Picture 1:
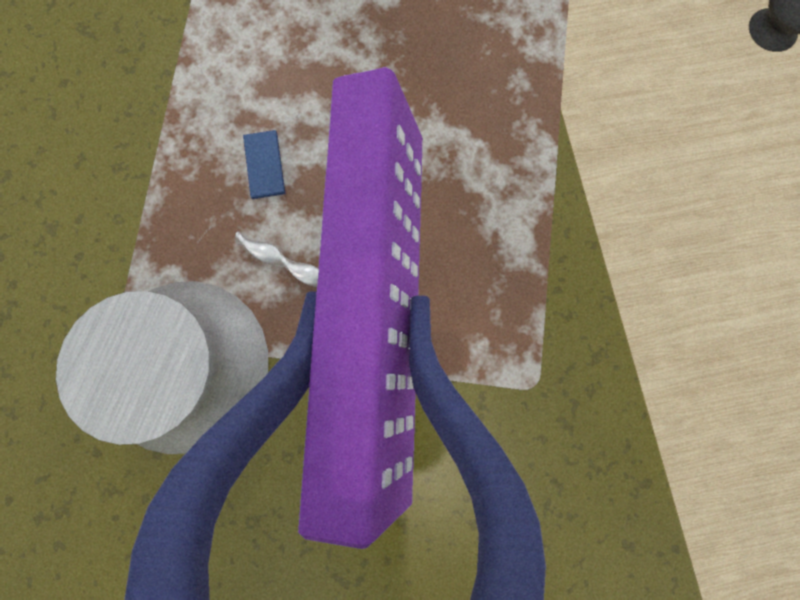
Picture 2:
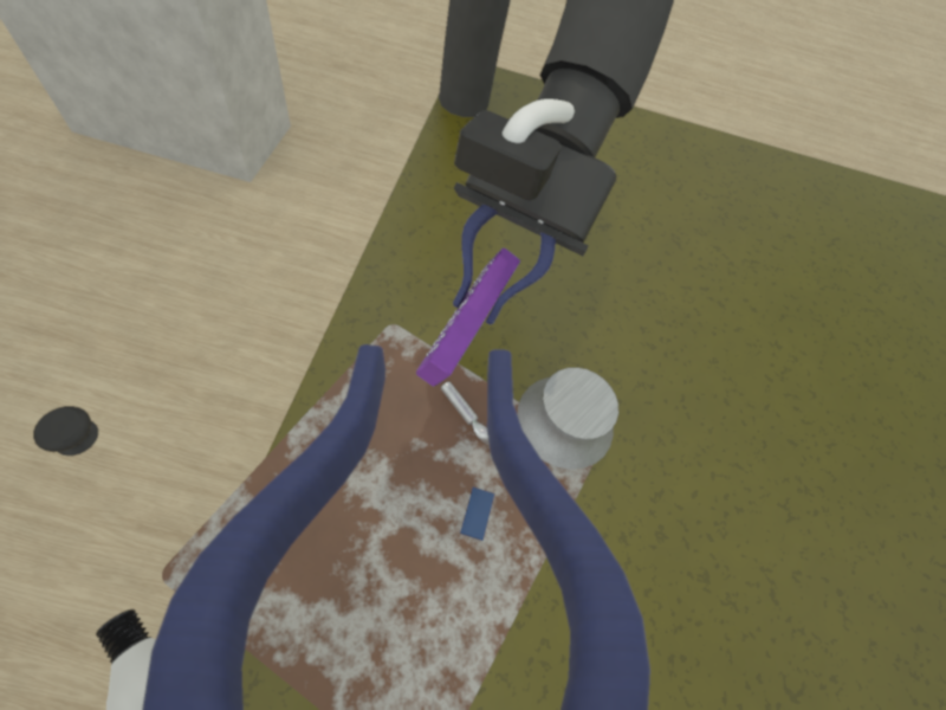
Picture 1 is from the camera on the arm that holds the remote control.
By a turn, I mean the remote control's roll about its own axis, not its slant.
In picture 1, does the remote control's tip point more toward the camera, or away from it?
away

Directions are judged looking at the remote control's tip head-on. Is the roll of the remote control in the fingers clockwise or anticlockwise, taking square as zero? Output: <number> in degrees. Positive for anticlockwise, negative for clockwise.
-18
